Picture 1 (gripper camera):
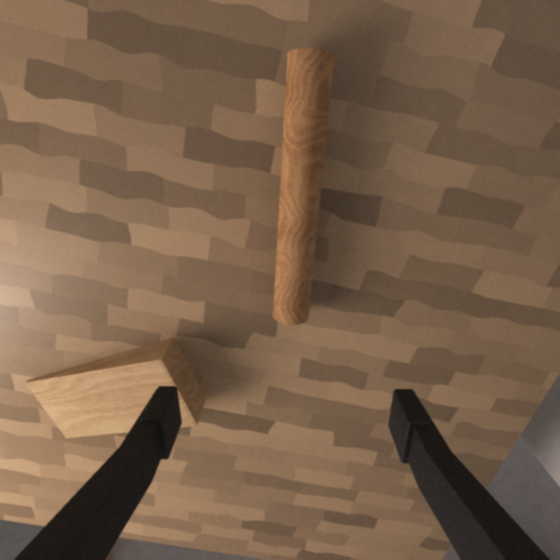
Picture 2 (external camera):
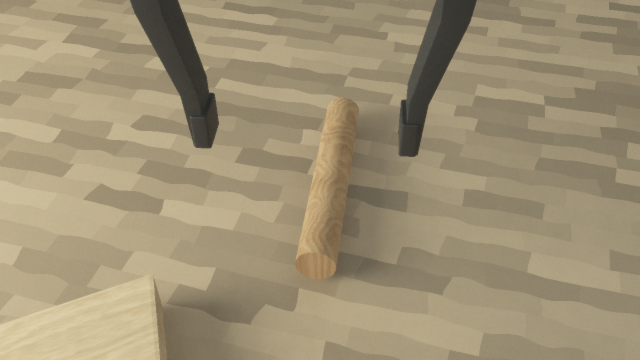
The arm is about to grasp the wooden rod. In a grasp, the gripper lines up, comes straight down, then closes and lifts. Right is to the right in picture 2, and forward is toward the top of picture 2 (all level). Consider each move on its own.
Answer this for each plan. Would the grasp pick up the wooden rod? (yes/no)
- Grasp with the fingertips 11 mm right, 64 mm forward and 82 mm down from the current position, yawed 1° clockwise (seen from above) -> yes
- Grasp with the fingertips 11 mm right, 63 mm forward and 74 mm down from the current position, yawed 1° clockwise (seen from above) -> no
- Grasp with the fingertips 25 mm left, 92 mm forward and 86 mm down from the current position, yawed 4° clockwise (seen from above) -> no
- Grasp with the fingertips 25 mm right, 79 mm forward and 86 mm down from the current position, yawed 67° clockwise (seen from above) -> no
